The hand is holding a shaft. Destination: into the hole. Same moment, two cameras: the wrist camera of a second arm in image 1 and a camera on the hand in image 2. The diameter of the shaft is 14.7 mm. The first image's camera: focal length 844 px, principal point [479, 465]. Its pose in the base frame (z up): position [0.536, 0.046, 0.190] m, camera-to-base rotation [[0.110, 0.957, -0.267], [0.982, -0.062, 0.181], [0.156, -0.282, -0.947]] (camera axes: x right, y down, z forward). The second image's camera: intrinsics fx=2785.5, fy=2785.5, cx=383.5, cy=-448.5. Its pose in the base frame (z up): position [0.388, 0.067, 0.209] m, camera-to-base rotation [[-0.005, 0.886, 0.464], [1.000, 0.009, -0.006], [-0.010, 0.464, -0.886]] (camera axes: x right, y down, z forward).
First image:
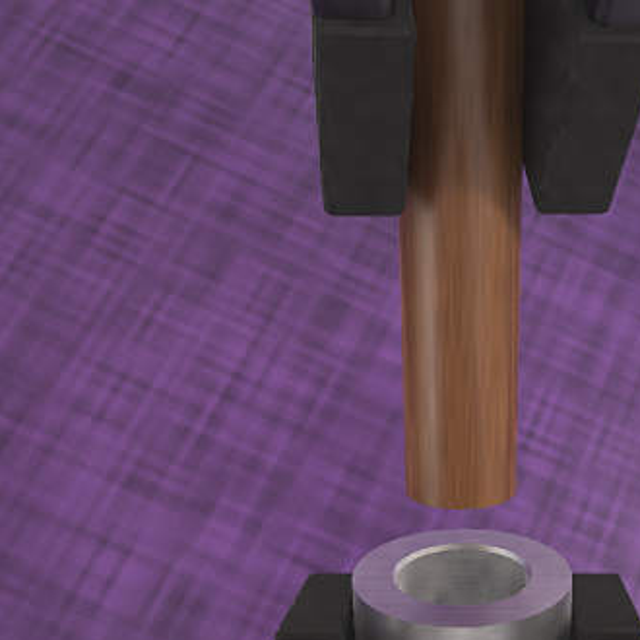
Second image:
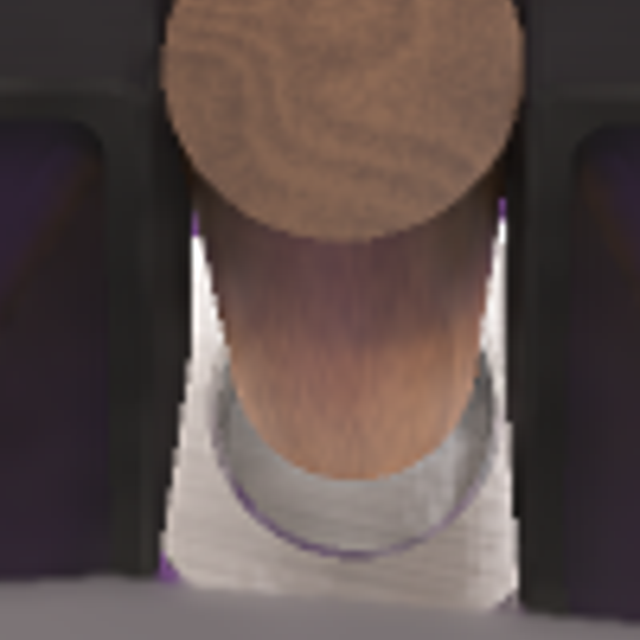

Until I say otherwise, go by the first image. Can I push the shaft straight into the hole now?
Yes. It's lined up and straight, so guide it straight in.
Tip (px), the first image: [460, 488]
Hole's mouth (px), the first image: [462, 572]
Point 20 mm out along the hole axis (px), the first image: [461, 431]
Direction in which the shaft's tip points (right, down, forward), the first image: [0.00, 0.94, 0.33]
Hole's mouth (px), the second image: [356, 402]
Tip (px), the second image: [354, 353]
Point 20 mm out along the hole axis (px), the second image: [352, 337]
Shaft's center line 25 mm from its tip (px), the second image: [350, 257]
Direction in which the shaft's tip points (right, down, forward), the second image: [0.00, 0.46, 0.89]
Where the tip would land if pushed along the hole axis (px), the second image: [356, 390]
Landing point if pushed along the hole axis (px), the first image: [461, 569]
